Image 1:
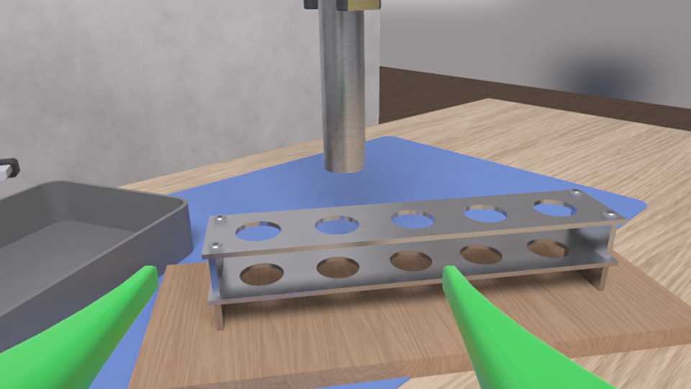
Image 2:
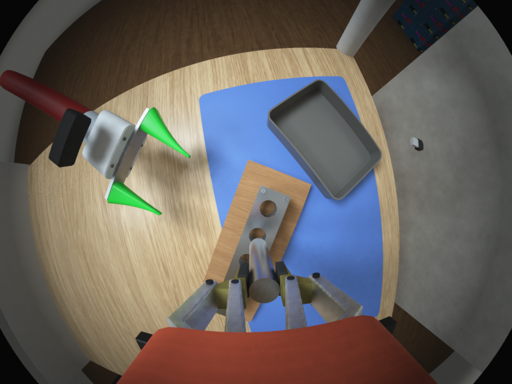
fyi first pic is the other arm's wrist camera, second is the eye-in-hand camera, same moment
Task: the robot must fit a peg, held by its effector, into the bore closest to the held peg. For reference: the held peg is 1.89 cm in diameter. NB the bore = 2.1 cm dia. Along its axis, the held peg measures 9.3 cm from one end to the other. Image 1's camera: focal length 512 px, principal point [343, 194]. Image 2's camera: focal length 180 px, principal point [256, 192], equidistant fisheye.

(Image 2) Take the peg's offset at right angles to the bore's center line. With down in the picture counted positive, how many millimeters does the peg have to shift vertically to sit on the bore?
-5 mm

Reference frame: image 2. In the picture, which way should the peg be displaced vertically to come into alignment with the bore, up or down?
Up

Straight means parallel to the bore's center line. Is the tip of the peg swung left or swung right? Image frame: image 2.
It's swung left.

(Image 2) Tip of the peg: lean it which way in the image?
Right

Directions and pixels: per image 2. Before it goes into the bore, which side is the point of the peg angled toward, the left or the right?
It's angled toward the left.
